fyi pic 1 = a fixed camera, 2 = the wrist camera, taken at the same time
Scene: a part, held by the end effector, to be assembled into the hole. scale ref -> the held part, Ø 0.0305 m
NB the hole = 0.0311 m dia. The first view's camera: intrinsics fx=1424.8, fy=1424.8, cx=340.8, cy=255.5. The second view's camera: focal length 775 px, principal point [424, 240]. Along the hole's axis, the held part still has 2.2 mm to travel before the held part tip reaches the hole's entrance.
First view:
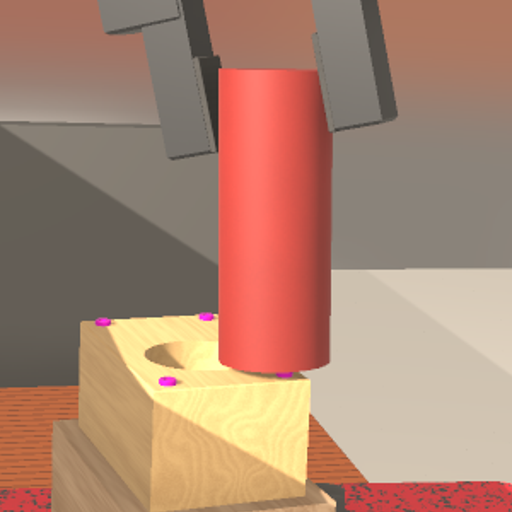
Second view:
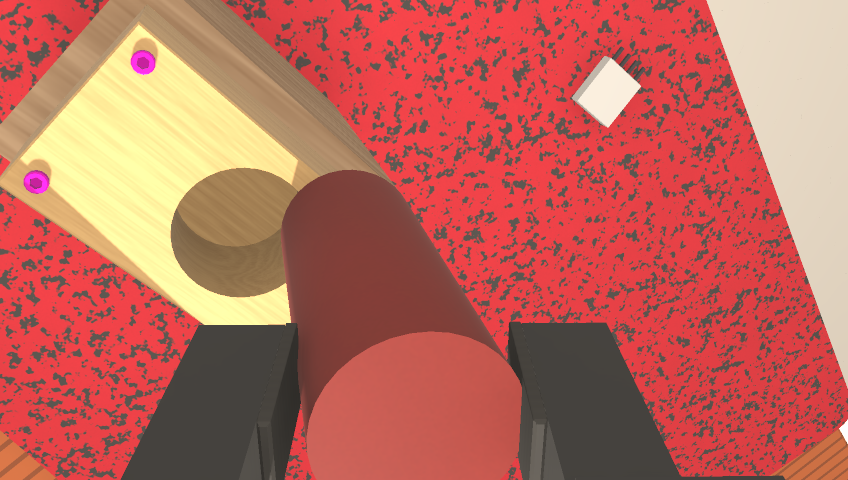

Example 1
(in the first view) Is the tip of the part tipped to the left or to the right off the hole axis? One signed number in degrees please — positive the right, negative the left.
2
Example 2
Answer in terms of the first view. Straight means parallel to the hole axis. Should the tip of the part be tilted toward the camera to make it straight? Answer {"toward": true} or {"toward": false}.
{"toward": false}
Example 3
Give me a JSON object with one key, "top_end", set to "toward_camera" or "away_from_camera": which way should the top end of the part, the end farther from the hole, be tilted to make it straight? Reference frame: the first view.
{"top_end": "toward_camera"}
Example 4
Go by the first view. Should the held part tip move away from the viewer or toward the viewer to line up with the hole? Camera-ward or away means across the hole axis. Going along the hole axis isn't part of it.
away
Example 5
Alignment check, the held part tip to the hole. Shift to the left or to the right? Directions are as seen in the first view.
left
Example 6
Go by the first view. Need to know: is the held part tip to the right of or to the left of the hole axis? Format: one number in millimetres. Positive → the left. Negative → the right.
-21
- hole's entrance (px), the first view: [199, 355]
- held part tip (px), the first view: [274, 360]
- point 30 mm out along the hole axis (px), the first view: [203, 250]
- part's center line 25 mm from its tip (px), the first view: [275, 270]
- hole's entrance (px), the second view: [243, 234]
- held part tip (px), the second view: [348, 234]
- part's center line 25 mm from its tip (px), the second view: [363, 276]
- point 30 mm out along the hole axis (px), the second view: [253, 293]
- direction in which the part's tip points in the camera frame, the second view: [-0.21, -0.35, 0.91]
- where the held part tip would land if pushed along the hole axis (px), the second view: [346, 230]
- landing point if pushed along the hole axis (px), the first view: [274, 368]
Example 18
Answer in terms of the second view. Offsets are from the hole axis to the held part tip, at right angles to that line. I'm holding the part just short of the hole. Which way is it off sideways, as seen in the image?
Right.
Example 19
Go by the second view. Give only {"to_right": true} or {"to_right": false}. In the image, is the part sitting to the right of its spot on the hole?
{"to_right": true}
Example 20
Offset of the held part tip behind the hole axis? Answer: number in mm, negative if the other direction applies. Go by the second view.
7
